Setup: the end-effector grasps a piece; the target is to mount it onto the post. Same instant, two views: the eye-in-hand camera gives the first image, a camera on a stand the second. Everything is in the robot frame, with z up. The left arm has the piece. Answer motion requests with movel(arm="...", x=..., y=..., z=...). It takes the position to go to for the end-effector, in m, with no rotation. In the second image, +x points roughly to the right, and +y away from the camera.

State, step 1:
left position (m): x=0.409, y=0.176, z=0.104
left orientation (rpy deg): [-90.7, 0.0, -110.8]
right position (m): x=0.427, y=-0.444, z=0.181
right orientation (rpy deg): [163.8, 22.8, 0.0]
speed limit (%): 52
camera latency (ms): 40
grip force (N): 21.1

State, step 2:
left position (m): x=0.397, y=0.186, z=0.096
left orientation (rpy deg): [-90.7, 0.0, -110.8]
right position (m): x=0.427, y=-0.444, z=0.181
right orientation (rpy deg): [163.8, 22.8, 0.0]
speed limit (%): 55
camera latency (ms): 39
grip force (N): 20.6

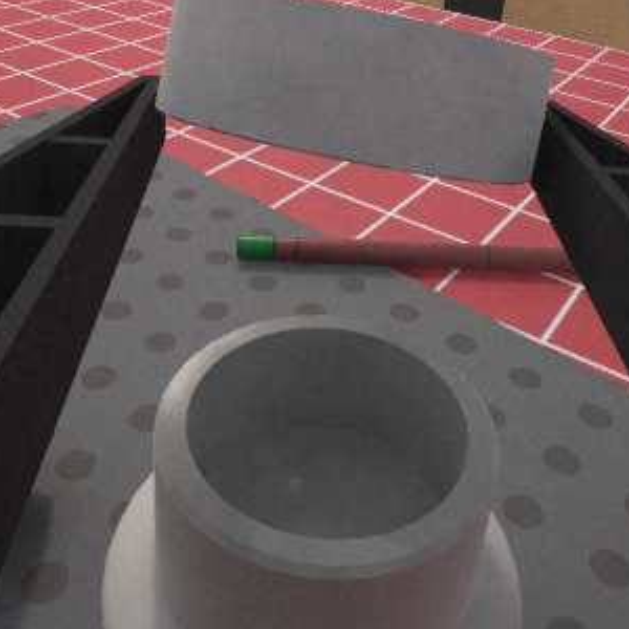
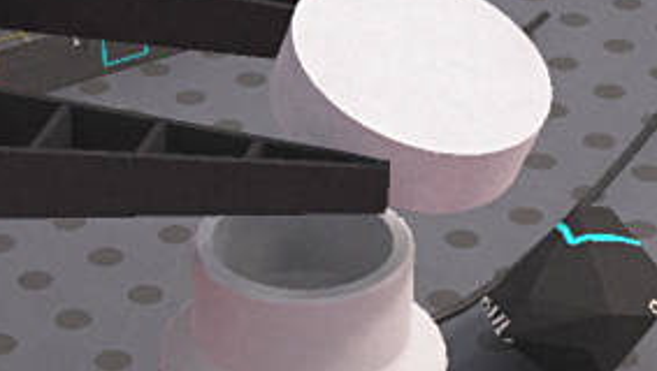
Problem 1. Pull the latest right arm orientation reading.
[163.8, 22.8, 0.0]
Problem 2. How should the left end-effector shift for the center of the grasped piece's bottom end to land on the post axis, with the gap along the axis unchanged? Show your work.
Now at x=0.397, y=0.186, z=0.096
Move by x=-0.016, y=0.006, z=0.000
x: 0.397 - 0.016 = 0.381
y: 0.186 + 0.006 = 0.192
z: 0.096 + 0.000 = 0.096
Final answer: movel(arm="left", x=0.381, y=0.192, z=0.096)
